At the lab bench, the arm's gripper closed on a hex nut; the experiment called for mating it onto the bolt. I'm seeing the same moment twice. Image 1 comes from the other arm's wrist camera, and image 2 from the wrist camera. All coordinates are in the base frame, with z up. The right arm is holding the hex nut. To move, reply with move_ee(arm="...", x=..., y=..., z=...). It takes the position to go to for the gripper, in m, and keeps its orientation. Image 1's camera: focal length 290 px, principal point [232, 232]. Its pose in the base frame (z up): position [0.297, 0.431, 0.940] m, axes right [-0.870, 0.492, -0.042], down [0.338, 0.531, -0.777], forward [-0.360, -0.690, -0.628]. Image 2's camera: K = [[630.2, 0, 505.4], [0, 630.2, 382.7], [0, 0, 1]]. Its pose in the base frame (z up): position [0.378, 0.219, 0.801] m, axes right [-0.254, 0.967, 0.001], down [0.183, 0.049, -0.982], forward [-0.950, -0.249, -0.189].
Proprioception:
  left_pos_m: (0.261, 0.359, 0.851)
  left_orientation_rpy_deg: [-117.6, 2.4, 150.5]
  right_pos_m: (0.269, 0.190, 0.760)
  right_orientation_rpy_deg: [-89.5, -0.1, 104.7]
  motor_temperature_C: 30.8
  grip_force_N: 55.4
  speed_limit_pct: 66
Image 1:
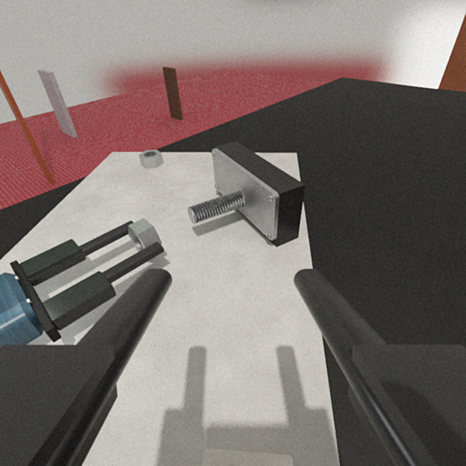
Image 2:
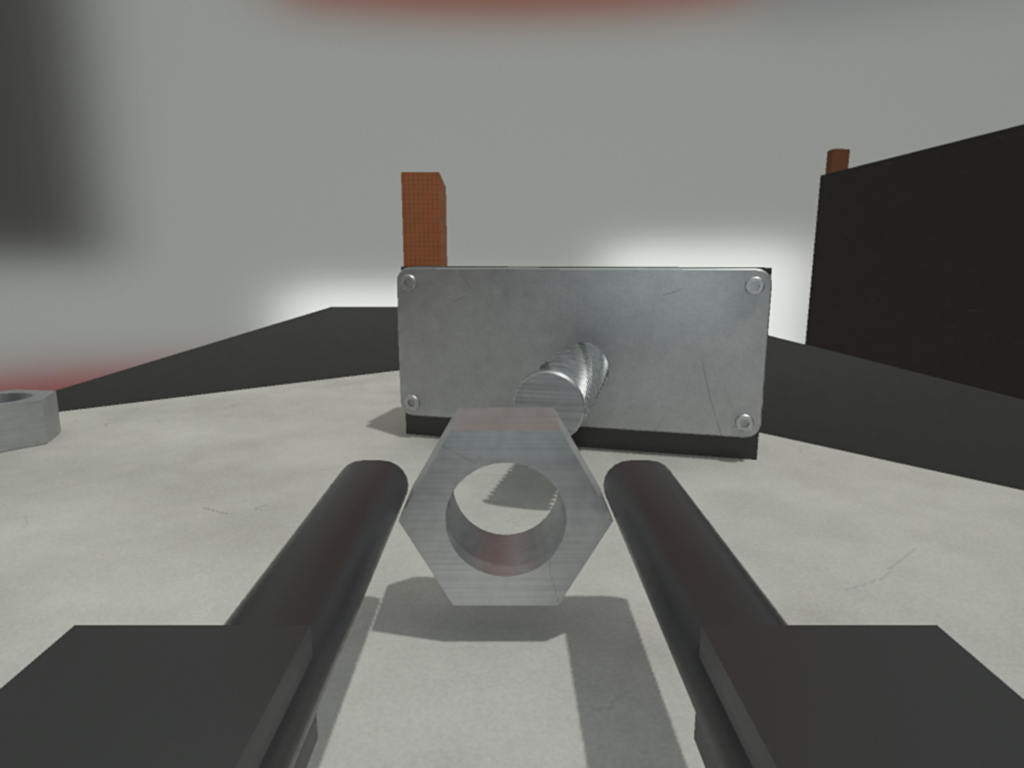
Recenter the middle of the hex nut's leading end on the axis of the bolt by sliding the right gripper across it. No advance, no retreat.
move_ee(arm="right", x=0.269, y=0.190, z=0.766)
